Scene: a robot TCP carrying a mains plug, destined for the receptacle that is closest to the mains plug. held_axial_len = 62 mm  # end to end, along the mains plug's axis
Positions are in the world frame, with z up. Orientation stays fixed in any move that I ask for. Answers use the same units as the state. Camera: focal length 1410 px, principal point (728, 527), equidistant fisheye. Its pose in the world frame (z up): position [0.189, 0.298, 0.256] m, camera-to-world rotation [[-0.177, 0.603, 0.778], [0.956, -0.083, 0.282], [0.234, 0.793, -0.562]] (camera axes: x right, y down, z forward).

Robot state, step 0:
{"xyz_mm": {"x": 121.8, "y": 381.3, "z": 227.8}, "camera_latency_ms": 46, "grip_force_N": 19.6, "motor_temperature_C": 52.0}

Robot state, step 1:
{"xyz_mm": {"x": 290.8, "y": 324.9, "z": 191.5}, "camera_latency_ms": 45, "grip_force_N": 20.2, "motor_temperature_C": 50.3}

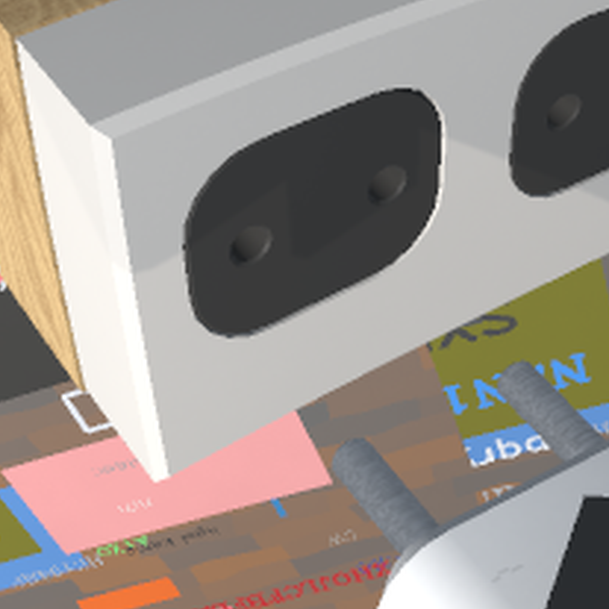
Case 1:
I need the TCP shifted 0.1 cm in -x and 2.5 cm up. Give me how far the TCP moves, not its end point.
{"x": -1.0, "y": 0.0, "z": 25.0}
